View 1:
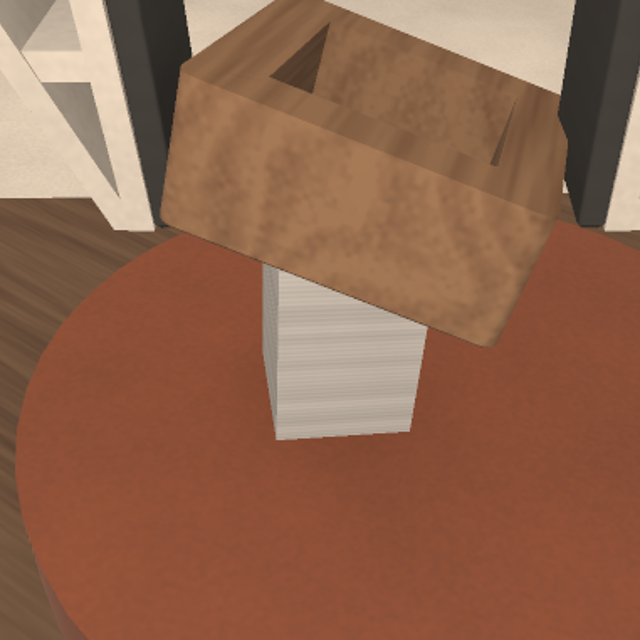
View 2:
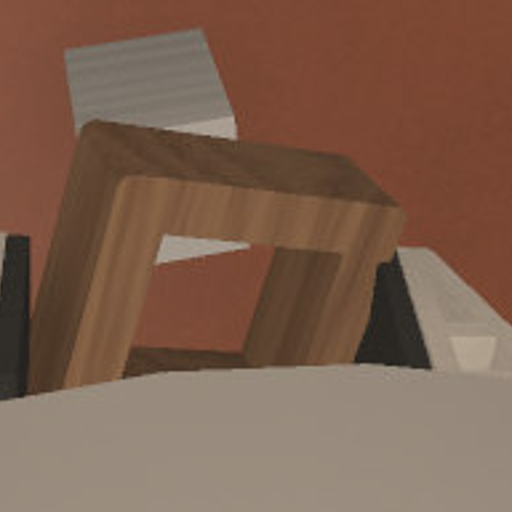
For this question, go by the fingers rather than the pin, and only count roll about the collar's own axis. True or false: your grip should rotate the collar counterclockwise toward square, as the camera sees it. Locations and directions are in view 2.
True
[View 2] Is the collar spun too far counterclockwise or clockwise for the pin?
Clockwise
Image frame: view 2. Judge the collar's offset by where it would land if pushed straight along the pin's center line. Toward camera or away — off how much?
5.3 mm away from the camera.
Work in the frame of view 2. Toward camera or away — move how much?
5.3 mm toward the camera.
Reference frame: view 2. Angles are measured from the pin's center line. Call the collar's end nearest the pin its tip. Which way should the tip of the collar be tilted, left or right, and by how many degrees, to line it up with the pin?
Right, 12 degrees
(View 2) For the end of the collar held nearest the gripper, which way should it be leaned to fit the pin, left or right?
left
